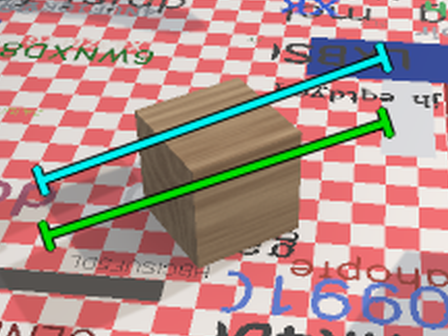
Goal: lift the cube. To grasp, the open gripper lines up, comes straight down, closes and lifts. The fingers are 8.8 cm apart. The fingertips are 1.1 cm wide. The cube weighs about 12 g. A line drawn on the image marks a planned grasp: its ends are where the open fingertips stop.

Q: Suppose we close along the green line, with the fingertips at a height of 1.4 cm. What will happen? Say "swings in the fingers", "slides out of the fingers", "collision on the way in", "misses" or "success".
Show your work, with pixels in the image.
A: Open fingertips: (46, 235) and (385, 122)
Way in: clear.
The fingers overlap it by 1.3 cm from their tips.
Width at the pads: 2.7 cm
Once gripped, the pads press on it head-on.
Weight: about 12 g
Center of mass: (218, 171), 0.3 cm horizontally from the middle of where it's gripped
The pads can hold that.
Answer: success
